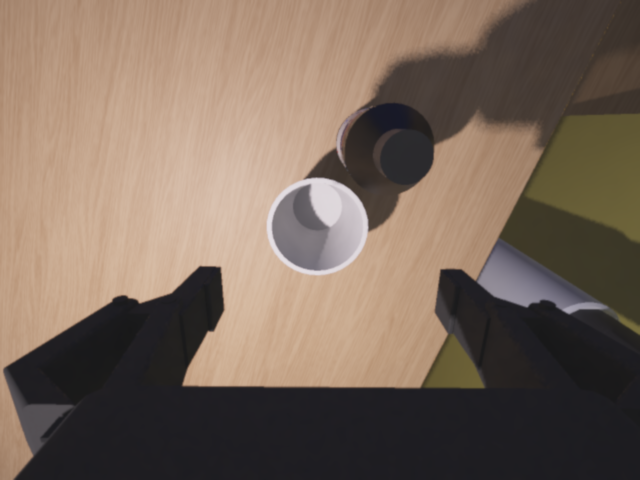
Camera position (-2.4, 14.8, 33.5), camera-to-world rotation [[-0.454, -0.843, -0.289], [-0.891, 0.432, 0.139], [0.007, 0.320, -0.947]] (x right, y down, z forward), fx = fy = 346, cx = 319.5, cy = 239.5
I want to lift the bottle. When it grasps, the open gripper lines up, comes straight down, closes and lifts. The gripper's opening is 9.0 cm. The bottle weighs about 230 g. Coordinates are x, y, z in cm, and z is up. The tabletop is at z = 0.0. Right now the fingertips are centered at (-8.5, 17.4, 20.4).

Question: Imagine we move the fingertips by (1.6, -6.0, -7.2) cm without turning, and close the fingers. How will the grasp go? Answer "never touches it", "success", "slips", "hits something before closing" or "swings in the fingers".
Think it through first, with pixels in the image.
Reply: Open fingertips: (328, 168) and (482, 170)
Their height above the table: 13.2 cm
Way in: clear.
The fingers overlap it by 2.1 cm from their tips.
Width at the pads: 2.8 cm
Once gripped, the pads press on it head-on.
Weight: about 230 g
Center of mass: (378, 146), 0.7 cm horizontally from the middle of where it's gripped
The pads can hold that.
Answer: success
